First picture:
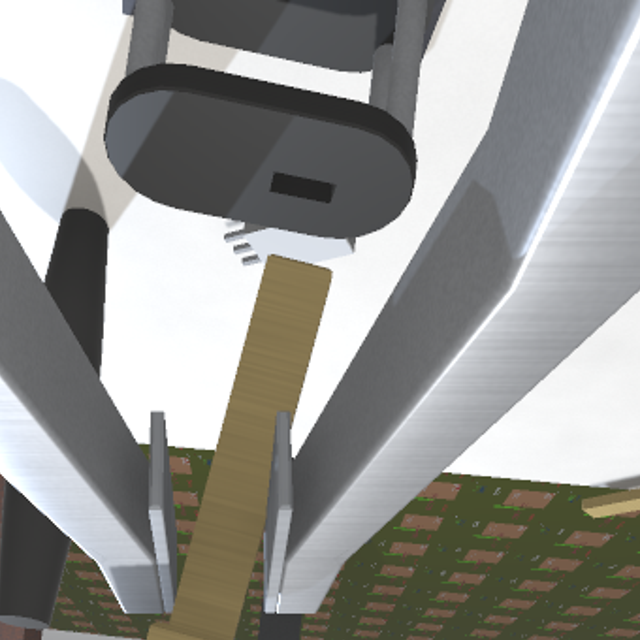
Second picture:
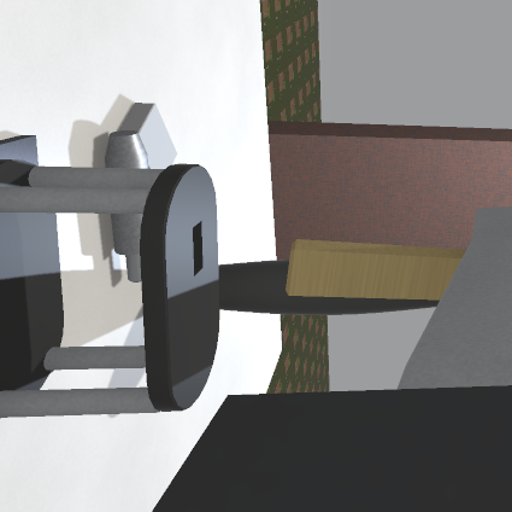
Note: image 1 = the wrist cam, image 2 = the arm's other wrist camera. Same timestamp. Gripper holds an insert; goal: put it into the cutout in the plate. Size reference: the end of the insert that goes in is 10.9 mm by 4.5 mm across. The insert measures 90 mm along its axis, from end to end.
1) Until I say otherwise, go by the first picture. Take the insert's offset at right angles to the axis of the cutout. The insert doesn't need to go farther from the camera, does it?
Yes, it does.
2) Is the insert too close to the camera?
Yes.
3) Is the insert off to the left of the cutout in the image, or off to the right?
It's off to the right.
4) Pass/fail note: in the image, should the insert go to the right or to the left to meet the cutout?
To the left
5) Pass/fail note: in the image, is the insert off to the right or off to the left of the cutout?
Off to the right
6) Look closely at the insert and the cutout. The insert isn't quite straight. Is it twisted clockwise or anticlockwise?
anticlockwise
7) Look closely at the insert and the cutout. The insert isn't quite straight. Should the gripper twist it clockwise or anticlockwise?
clockwise
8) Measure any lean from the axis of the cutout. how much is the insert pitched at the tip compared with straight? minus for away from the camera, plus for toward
+9°
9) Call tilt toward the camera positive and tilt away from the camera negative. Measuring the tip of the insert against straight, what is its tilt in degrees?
+9°
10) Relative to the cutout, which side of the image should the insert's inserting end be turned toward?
Left
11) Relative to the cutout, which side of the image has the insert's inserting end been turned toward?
Right
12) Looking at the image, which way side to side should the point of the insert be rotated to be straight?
Left
